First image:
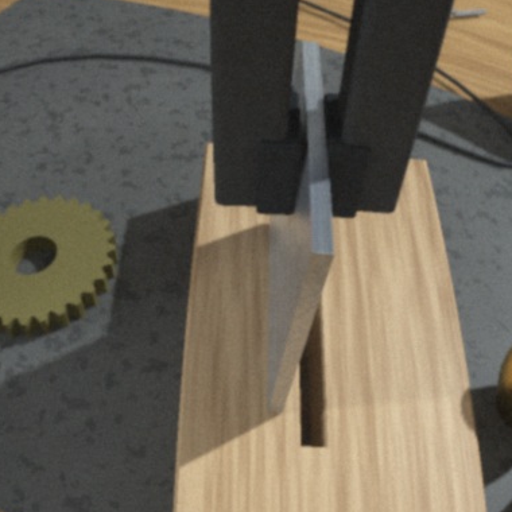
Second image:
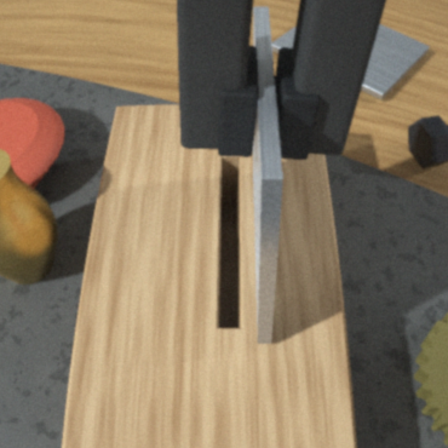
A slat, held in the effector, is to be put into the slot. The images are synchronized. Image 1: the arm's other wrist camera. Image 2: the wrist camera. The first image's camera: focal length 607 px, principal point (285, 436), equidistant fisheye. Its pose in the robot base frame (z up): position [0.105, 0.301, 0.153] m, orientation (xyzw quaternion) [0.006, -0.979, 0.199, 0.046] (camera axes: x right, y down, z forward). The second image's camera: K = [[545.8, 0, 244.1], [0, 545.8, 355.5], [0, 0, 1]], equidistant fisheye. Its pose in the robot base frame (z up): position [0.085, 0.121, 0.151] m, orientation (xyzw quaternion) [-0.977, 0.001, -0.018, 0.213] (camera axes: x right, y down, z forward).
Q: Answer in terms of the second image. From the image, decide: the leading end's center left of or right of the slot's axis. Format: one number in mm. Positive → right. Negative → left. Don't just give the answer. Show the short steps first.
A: Leading end at (261, 248), slot at (230, 231)
Gap along the axis ≈ 0.9 mm
Pushed straight in, it lands at (261, 250)
Its miss has a component of 32.3 px right
Scale that way ≈ 3.51 px/mm
Offset = 32.3 / 3.51 = 9.2 mm
=> +9.2
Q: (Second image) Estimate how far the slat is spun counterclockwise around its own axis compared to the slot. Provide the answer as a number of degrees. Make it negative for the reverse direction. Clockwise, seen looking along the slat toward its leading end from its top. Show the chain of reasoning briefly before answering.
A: Across its leading end, its midline runs from (255, 249) to (267, 248)
Matched to the slot, that would run from (255, 249) to (267, 248)
So it's rolled about 0°
=> 0
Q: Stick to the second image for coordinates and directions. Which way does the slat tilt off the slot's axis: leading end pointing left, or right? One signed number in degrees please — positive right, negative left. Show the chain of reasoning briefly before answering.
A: Leading end at (261, 248)
50 mm back along its center line: (264, 108)
If it were straight, that would be at (275, 111)
The difference has a component of 10.7 px left
At about 4.79 px/mm, that's 10.7 / 4.79 = 2.2 mm
Its top leans asin(2.2 / 50) = 3° that way, so its leading end points right
=> +3
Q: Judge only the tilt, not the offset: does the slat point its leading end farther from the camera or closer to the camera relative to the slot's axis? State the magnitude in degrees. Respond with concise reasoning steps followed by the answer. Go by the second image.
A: If it were straight, the slat would be seen about 36° from end-on
It's seen about 37° from end-on
Its top leans 37 - 36 = 1° farther from the camera, so its leading end points closer to the camera
=> closer, 1°
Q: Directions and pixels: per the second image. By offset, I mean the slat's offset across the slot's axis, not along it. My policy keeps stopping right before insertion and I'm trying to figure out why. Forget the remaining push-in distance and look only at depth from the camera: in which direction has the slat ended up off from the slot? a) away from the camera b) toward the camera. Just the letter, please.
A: b
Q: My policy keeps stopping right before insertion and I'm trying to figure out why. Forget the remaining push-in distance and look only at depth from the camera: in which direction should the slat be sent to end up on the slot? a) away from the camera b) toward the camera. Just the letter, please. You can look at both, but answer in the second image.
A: a
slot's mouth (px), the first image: (309, 330)
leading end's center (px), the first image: (275, 305)
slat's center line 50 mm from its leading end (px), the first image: (307, 161)
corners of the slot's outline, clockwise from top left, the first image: (296, 237), (317, 238), (325, 446), (300, 445)
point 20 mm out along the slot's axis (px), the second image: (231, 184)
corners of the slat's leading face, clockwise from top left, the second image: (253, 173), (264, 173), (271, 344), (257, 344)
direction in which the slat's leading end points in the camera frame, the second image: [0.01, 0.44, 0.90]
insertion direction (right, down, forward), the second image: [-0.03, 0.42, 0.91]
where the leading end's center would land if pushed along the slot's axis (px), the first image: (275, 307)
